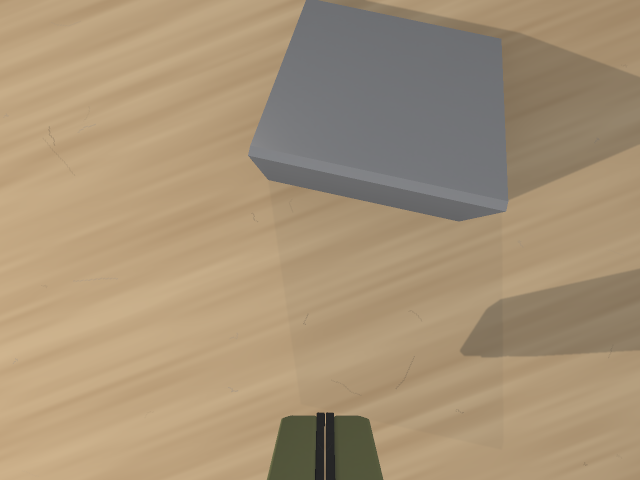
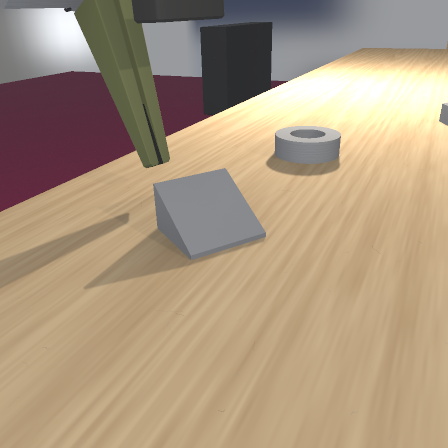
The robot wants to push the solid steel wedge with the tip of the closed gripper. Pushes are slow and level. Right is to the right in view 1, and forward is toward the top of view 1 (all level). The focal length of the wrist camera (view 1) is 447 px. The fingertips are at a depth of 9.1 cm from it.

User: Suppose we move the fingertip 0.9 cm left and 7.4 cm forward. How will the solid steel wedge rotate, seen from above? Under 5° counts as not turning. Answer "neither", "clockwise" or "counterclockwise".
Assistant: clockwise
